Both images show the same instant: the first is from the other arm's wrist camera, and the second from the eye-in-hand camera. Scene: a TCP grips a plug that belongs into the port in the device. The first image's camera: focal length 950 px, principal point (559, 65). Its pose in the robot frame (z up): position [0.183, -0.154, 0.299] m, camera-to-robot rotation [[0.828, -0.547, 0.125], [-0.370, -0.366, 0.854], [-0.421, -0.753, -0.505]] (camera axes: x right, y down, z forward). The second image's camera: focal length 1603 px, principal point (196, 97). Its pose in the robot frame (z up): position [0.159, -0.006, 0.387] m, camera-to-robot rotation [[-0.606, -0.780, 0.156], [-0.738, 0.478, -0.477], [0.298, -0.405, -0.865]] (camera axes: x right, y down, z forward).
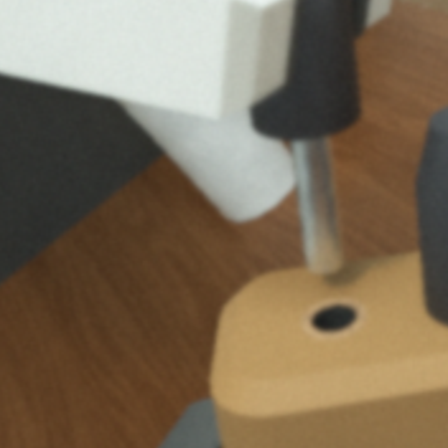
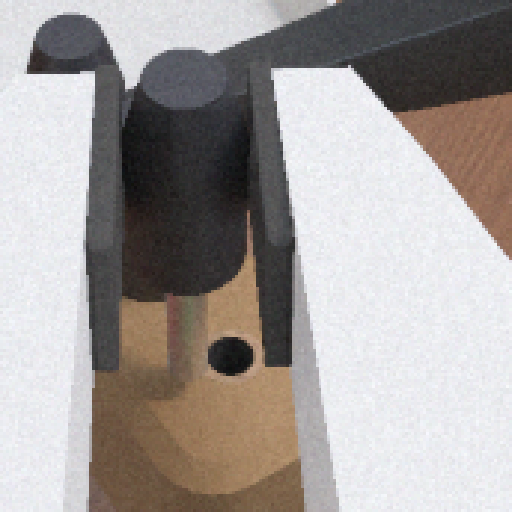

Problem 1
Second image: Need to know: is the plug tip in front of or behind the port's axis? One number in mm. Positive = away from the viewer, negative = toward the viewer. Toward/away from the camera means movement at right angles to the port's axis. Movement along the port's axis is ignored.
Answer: -3.4

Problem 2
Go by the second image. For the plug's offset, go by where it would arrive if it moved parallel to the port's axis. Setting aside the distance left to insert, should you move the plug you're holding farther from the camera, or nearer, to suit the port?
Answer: Farther
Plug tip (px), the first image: (326, 267)
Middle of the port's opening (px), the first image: (334, 318)
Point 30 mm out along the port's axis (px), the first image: (300, 50)
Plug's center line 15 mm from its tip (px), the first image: (310, 143)
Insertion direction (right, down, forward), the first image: [0.01, 0.92, 0.40]
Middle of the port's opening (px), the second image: (230, 356)
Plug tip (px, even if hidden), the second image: (188, 368)
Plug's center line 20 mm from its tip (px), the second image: (186, 234)
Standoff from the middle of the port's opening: 2.7 mm
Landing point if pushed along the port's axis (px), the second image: (188, 384)
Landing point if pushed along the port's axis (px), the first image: (328, 288)
